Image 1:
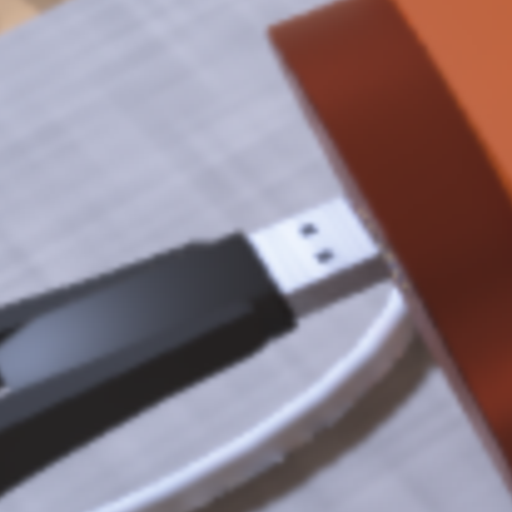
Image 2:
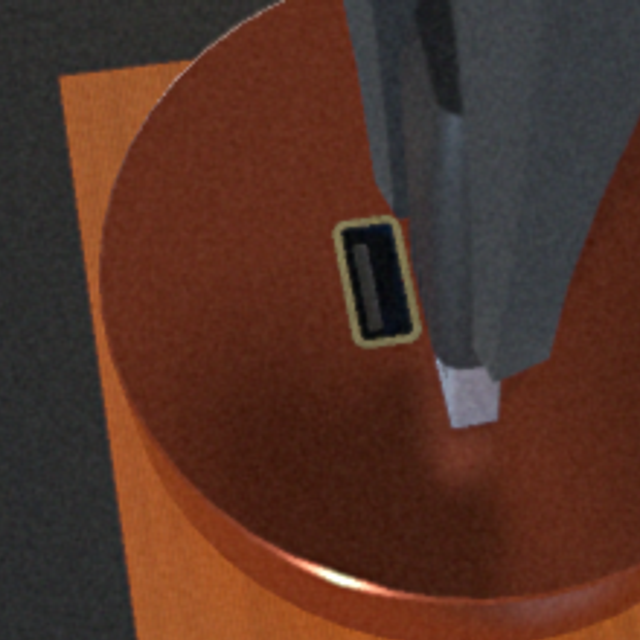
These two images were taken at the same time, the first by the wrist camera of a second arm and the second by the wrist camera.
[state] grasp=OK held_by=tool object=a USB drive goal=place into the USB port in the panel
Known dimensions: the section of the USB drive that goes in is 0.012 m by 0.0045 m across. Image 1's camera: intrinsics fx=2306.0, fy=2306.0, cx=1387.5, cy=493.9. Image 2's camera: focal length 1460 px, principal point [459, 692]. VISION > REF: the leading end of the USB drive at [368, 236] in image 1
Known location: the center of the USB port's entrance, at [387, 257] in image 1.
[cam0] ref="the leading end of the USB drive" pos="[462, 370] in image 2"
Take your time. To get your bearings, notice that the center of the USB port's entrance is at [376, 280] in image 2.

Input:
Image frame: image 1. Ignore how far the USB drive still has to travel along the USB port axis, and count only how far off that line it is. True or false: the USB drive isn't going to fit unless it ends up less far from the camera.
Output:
True
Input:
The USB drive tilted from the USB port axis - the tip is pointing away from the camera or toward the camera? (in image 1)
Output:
Away
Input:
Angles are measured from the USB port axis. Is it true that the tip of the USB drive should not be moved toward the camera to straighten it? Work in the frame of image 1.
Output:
No
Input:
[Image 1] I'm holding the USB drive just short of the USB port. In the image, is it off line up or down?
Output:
up
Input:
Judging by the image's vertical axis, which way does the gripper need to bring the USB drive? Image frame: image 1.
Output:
Down
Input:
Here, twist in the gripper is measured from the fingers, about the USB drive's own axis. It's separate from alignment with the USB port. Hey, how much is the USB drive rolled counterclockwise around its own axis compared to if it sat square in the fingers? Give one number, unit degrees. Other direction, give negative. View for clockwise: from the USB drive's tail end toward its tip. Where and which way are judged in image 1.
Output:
-15
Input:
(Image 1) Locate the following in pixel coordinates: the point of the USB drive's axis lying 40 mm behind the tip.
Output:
[27, 383]
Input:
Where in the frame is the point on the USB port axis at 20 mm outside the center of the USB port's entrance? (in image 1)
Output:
[215, 331]
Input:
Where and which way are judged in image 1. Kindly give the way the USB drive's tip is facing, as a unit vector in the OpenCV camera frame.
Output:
[0.80, -0.46, 0.39]
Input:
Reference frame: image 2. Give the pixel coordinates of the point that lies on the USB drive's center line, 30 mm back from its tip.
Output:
[463, 164]
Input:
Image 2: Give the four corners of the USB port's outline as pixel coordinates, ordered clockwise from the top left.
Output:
[339, 228], [391, 221], [414, 334], [361, 342]
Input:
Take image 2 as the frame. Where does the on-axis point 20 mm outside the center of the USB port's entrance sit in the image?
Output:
[375, 150]
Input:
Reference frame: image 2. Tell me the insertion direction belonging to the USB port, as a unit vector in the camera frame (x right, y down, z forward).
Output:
[-0.05, 0.28, 0.96]
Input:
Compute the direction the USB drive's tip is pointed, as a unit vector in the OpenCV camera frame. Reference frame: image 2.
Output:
[0.00, 0.32, 0.95]
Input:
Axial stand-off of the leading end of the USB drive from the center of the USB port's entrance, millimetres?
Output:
0 mm
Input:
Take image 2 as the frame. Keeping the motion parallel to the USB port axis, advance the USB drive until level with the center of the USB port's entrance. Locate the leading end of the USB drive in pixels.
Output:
[462, 373]
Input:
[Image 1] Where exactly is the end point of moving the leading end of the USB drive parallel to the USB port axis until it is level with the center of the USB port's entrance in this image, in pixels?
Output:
[372, 235]
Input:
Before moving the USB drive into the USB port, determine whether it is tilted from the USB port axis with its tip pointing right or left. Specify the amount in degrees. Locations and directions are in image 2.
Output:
Right, 3°
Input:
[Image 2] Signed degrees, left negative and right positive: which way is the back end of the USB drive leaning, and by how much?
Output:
-3°
